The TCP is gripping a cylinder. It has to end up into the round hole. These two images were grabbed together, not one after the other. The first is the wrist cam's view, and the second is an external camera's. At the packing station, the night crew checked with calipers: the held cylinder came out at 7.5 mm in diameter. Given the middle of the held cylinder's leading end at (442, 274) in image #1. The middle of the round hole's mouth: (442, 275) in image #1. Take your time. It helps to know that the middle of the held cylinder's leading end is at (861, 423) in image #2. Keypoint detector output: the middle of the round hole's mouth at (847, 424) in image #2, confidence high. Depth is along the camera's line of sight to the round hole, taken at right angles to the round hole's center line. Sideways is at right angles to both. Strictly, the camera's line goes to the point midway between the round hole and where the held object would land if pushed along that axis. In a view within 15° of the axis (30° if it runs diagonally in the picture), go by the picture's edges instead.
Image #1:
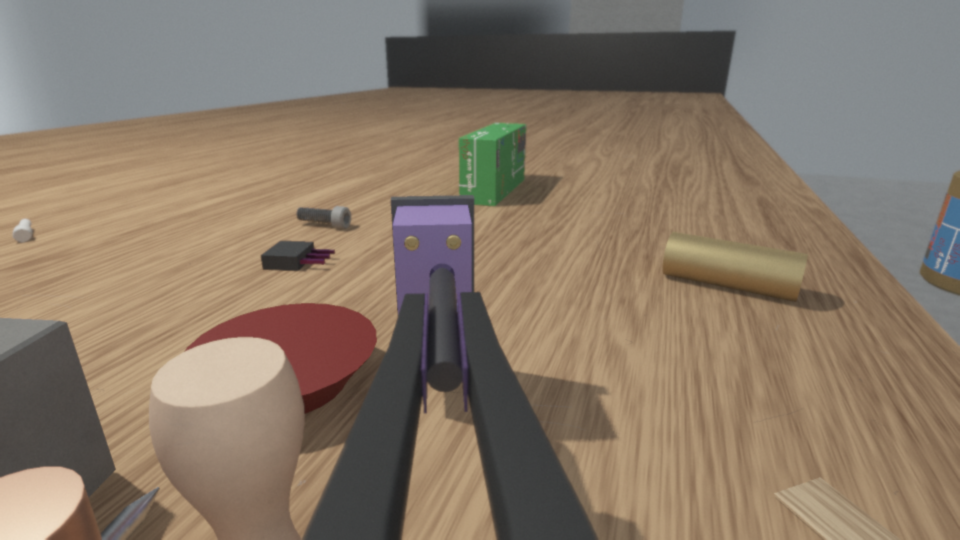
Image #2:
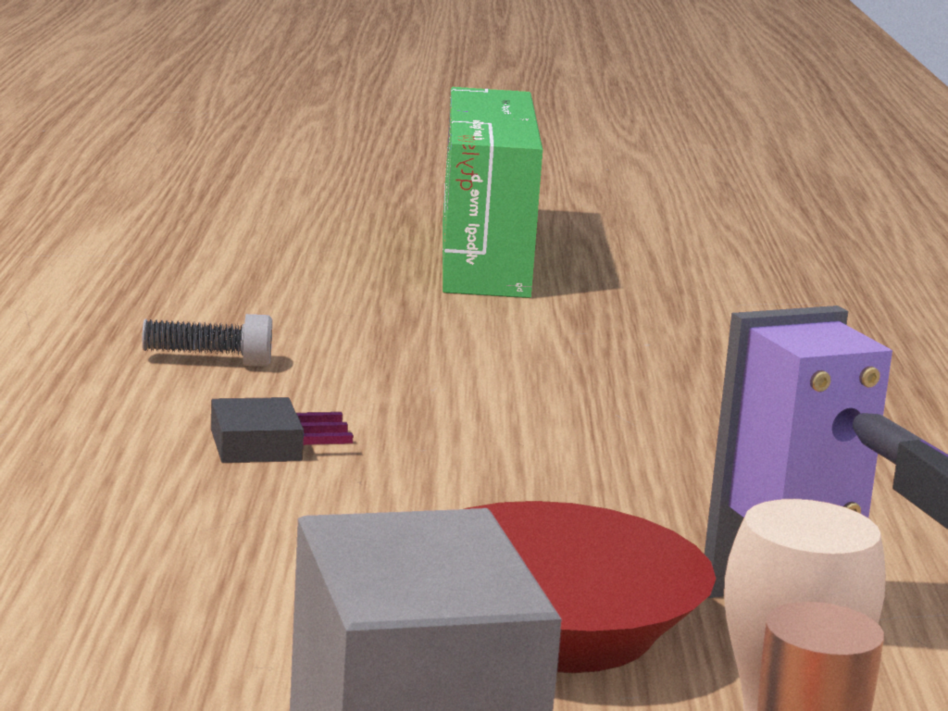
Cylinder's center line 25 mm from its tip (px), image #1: (443, 313)
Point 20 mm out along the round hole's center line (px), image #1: (442, 303)
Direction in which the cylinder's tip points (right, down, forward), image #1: [-0.05, -0.37, 0.93]
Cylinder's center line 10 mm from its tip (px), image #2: (888, 439)
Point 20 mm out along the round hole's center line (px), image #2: (900, 457)
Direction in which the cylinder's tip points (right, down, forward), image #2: [-0.40, -0.32, 0.86]
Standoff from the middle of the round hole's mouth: 5.1 mm
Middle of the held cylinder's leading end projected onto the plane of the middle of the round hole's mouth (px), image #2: (848, 415)
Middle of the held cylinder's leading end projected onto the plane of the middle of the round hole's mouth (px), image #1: (442, 268)
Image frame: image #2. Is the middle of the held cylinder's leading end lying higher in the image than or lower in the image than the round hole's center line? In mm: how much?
Higher, 2.0 mm
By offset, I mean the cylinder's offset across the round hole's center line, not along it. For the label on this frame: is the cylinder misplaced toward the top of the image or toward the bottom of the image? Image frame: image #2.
Top
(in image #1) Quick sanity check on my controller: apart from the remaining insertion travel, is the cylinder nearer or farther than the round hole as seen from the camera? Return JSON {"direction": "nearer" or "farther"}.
{"direction": "nearer"}
